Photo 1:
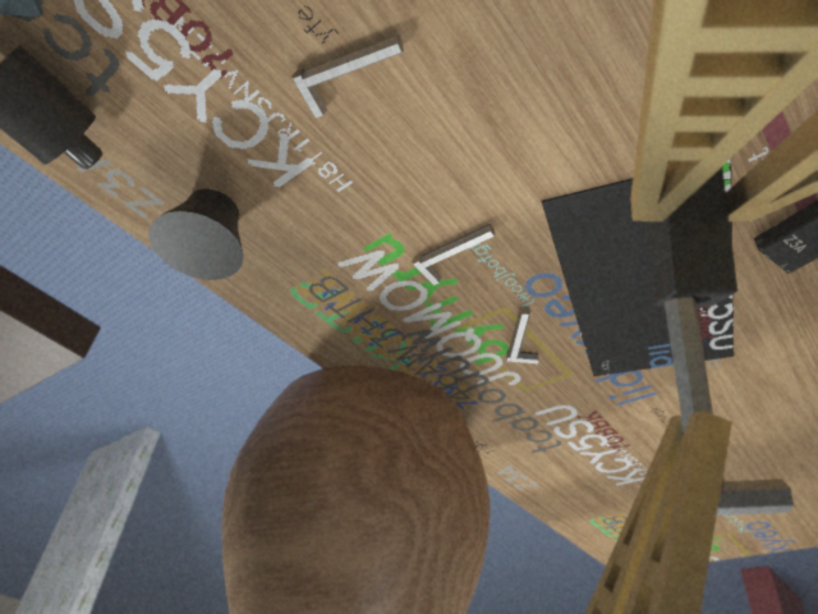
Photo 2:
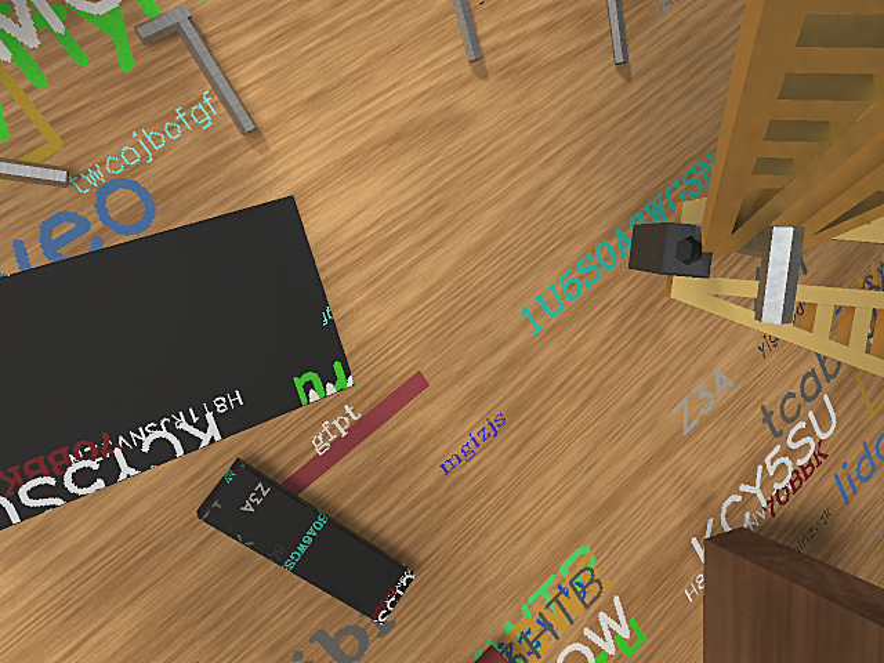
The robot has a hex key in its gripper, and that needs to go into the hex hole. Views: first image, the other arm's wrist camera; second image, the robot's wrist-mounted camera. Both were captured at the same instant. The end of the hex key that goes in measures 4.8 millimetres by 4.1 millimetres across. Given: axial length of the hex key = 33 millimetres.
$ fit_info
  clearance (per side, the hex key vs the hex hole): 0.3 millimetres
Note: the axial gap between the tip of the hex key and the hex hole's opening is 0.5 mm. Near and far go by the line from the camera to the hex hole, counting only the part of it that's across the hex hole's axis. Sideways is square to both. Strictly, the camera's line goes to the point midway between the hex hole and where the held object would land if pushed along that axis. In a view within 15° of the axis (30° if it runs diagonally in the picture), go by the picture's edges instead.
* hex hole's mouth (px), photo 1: x=694, y=300
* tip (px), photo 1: x=679, y=299
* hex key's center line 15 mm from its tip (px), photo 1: x=694, y=394
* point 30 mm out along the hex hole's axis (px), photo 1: x=715, y=493
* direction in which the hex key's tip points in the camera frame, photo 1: [-0.05, -0.97, 0.22]
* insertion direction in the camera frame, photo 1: [0.01, -0.97, 0.24]
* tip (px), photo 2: x=706, y=232
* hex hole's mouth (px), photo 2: x=689, y=250
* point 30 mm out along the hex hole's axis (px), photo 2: x=766, y=254
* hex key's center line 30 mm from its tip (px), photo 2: x=781, y=244
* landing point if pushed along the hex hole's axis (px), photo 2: x=704, y=232
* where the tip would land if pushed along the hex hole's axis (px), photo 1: x=679, y=296
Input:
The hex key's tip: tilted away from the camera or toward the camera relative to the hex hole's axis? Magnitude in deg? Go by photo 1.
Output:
toward, 3 degrees
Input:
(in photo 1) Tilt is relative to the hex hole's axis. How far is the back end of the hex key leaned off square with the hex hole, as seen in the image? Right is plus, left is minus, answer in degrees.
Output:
3°
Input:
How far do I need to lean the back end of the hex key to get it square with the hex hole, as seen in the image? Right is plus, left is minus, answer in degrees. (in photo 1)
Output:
-3°
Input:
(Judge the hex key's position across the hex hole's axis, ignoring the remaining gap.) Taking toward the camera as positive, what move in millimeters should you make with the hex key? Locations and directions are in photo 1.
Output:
-3.5 mm
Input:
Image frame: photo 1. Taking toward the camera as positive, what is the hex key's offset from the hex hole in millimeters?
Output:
3.5 mm
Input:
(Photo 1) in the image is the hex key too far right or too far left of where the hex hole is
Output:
too far left
